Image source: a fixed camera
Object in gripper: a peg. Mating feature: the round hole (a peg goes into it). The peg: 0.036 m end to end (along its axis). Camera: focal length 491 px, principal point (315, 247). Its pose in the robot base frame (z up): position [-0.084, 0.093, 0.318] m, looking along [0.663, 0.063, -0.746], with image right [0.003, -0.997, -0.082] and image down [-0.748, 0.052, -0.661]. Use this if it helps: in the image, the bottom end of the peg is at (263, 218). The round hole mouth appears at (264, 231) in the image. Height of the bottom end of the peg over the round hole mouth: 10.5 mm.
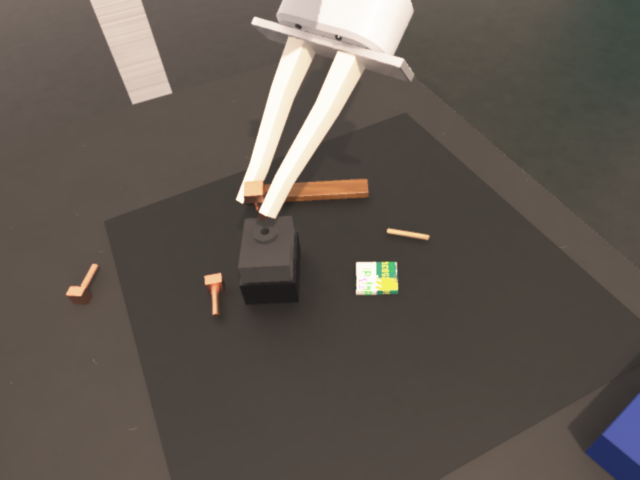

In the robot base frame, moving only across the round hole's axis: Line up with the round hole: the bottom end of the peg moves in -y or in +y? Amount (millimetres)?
0.0 mm
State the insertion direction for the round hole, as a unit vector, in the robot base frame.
[0.00, 0.00, -1.00]
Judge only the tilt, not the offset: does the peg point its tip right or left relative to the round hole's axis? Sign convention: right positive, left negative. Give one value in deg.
3
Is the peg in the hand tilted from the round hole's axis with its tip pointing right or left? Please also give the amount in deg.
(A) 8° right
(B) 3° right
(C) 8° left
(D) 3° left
B
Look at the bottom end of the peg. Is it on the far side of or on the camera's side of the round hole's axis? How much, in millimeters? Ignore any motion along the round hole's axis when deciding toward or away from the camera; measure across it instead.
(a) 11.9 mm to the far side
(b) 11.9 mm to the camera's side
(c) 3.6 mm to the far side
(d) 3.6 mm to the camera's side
c
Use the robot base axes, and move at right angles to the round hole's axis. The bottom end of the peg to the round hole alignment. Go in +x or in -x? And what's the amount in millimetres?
-x, 3.7 mm
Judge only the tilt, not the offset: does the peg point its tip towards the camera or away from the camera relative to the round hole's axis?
Away
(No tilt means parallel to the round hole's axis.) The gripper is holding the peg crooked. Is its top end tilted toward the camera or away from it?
toward
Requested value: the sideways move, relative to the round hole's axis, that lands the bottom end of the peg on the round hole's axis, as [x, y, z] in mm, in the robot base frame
[-3.7, 0.0, 0.0]
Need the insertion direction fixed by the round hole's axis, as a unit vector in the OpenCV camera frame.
[0.08, 0.66, 0.75]
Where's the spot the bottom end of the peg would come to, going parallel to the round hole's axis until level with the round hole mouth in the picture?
(265, 227)
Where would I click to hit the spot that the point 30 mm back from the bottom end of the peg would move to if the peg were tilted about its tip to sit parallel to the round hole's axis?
(256, 188)
